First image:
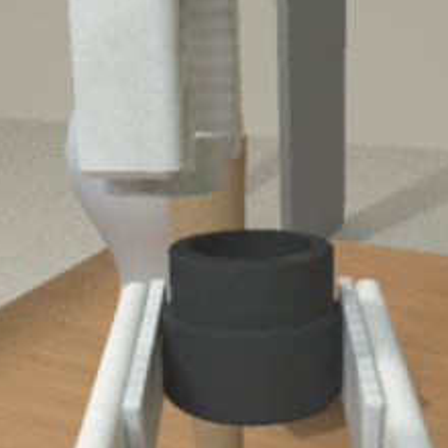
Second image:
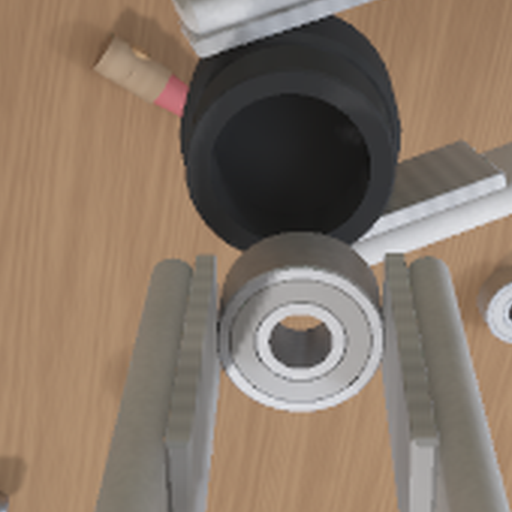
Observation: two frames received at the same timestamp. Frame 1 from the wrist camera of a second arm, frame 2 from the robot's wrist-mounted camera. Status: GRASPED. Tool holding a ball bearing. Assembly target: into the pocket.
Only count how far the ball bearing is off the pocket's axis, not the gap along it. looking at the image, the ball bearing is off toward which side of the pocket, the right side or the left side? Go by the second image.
the right side

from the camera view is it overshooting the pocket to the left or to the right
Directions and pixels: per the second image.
to the right

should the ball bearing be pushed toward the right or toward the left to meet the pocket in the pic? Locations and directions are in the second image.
toward the left

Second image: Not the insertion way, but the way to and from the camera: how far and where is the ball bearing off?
13.6 mm too far from the camera

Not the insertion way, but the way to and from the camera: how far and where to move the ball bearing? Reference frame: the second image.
13.6 mm closer to the camera

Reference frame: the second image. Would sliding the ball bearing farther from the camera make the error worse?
Yes
